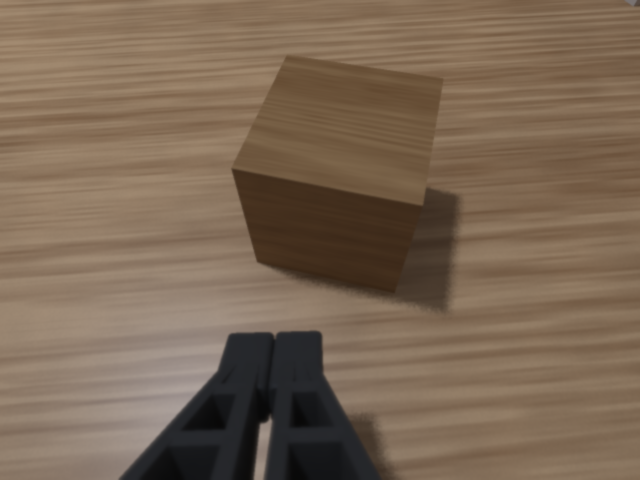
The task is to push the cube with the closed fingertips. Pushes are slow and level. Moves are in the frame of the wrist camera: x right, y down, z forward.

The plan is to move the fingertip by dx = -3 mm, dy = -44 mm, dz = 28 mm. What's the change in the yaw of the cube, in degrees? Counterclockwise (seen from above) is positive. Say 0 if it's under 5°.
-11

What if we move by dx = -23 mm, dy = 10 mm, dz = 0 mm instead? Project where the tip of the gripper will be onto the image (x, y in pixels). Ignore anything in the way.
(175, 391)

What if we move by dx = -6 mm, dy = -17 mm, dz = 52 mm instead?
(274, 260)
